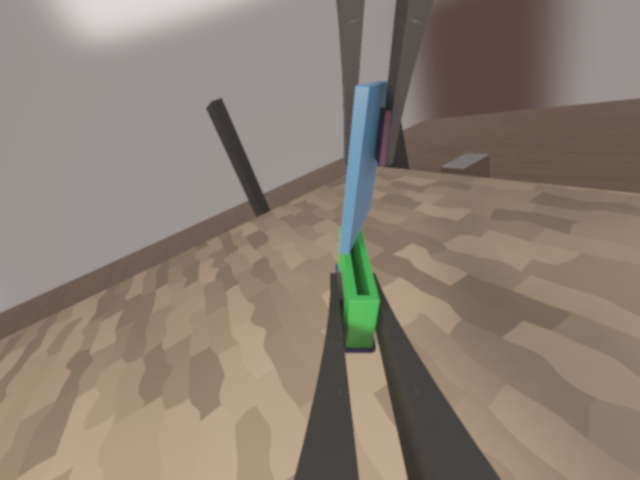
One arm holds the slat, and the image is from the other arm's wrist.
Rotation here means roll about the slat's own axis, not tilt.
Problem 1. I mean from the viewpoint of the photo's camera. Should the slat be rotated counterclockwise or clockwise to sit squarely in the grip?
Counterclockwise
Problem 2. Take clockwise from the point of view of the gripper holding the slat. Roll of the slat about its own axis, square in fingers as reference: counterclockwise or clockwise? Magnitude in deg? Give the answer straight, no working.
20° clockwise
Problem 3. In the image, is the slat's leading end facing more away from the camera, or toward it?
Away
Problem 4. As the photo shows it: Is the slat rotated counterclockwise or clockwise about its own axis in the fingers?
Clockwise
